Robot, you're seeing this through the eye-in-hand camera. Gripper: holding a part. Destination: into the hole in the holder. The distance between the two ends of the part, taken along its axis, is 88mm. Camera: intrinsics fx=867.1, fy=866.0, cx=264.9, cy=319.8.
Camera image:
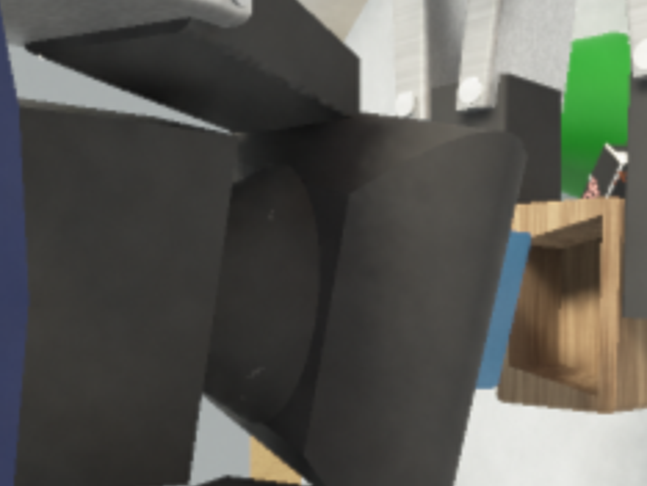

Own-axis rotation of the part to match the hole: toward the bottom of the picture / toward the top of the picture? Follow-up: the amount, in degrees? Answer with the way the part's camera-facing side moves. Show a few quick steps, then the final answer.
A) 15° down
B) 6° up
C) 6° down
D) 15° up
Across its tip, its midline runs from [470, 370] to [501, 229]
Matched to the hole, that would run from [484, 374] to [487, 228]
So it's rolled about 15° toward the bottom of the picture
Answer: D
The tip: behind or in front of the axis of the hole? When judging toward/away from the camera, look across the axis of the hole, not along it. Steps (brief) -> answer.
Tip at [485, 301], hole at [553, 305]
Gap along the axis ≈ 12.0 mm
Pushed straight in, it lands at [526, 302]
Its miss has a component of 26.6 px away from the viewer
Scale that way ≈ 5.31 px/mm
Offset = 26.6 / 5.31 = 5.0 mm
Answer: Behind
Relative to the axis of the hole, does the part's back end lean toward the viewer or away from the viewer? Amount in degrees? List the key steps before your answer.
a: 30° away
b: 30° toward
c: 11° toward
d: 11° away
If it were straight, the part would be seen about 34° from end-on
It's seen about 45° from end-on
Its back end leans 45 - 34 = 11° away from the viewer, so its tip points toward the viewer
Answer: d
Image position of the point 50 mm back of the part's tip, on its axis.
[211, 293]
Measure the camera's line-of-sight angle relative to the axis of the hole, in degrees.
30°
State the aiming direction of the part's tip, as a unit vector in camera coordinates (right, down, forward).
[0.86, 0.01, 0.51]
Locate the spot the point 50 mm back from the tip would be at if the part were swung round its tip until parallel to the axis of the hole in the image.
[251, 294]
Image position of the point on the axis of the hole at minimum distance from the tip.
[512, 304]
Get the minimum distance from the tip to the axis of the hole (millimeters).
5.0 mm
